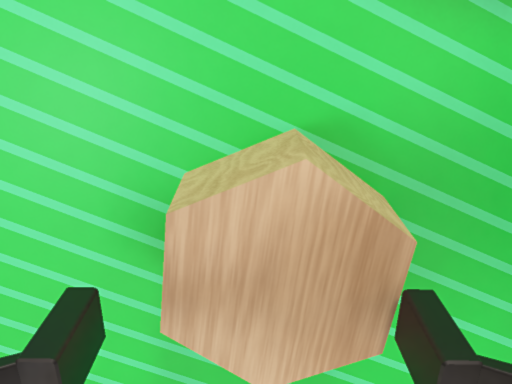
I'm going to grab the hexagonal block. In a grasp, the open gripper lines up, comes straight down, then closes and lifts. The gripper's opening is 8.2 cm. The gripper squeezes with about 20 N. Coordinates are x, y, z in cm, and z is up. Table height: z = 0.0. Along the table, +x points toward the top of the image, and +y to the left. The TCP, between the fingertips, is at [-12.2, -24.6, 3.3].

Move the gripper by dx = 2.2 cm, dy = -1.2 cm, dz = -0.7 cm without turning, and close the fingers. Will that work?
Yes.
